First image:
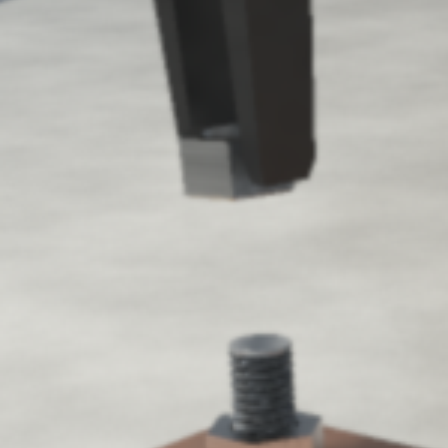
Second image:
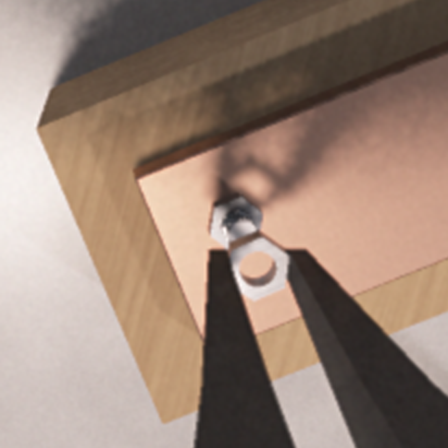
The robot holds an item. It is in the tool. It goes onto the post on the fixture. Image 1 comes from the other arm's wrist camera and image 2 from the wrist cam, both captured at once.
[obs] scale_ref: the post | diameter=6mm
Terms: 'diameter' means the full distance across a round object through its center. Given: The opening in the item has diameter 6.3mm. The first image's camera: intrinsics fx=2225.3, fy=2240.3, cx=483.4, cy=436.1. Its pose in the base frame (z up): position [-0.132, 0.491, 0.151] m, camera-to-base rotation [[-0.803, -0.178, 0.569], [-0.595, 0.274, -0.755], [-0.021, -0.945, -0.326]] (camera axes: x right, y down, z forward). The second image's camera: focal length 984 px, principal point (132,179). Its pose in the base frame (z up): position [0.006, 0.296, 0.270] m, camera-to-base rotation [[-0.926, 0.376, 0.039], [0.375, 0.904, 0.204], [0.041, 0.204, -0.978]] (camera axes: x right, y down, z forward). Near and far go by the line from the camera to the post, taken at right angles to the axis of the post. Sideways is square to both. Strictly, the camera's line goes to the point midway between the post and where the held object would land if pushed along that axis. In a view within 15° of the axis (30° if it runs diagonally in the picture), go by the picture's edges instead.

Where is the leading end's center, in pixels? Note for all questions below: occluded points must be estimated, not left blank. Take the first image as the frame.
(244,188)
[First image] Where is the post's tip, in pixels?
(260,342)
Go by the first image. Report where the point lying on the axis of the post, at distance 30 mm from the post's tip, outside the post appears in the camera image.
(240,1)
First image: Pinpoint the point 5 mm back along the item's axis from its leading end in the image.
(239,131)
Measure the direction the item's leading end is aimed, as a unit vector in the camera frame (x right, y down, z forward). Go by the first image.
[0.07, 0.95, 0.30]
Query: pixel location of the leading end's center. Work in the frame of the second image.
(254,259)
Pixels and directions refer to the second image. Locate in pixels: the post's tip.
(243,235)
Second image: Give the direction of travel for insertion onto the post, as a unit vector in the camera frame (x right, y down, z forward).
[-0.04, -0.20, 0.98]
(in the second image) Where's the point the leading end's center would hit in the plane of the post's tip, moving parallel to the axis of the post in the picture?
(242,238)
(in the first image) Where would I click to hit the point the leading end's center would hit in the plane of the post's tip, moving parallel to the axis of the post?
(253,342)
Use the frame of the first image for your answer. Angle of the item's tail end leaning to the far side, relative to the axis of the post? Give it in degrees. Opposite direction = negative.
+1.6
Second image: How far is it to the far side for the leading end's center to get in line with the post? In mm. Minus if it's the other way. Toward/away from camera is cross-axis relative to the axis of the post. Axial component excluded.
0
